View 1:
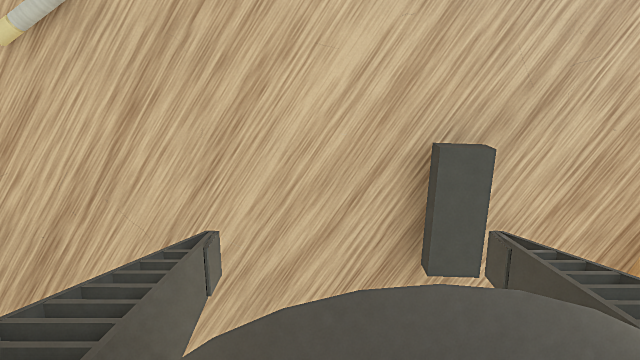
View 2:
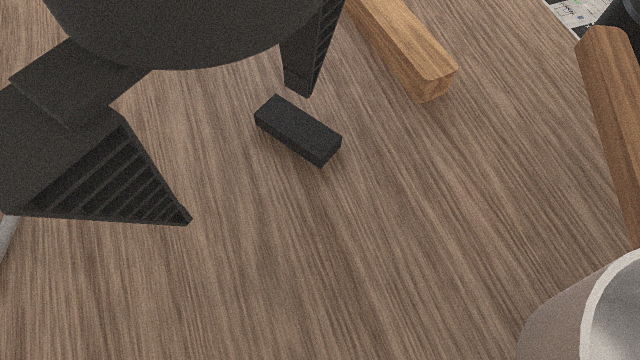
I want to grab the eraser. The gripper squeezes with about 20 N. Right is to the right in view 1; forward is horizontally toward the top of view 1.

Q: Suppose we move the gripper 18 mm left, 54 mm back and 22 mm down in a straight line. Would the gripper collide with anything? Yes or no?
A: No
